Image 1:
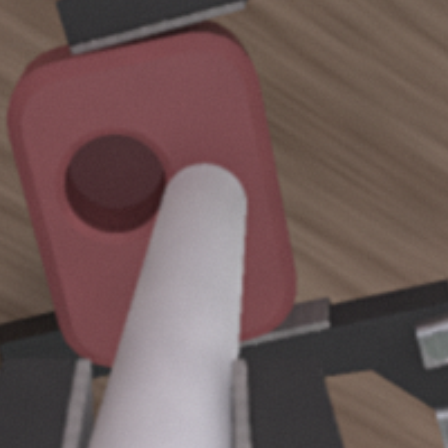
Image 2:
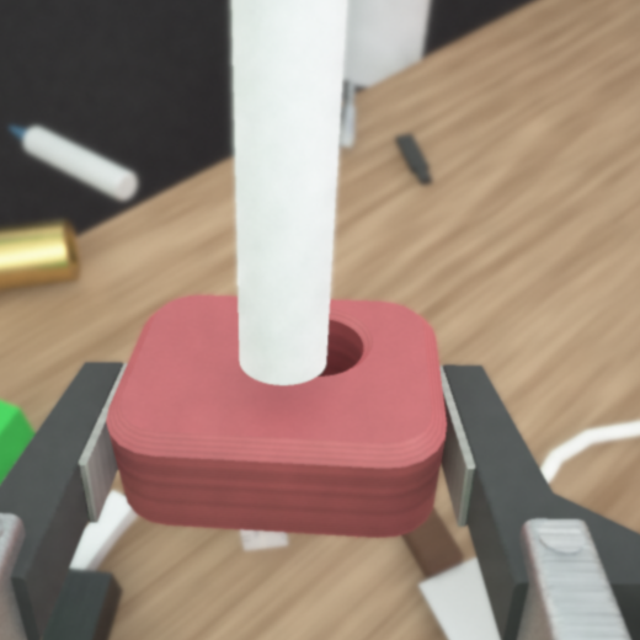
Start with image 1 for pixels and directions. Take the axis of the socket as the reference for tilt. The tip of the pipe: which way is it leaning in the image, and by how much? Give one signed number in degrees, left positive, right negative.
-5.8°

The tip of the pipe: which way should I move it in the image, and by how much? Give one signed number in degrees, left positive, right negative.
5.8°

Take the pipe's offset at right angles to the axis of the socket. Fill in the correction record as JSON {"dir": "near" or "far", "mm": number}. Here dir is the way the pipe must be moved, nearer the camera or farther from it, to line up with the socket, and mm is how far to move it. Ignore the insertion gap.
{"dir": "near", "mm": 2.1}

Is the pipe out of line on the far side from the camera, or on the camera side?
On the far side from the camera, 2.1 mm.

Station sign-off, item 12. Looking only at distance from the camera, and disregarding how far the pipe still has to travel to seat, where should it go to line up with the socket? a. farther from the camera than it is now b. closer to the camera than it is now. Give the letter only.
b

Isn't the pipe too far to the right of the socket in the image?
Yes

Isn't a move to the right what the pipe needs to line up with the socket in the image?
No

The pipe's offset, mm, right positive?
12.2 mm
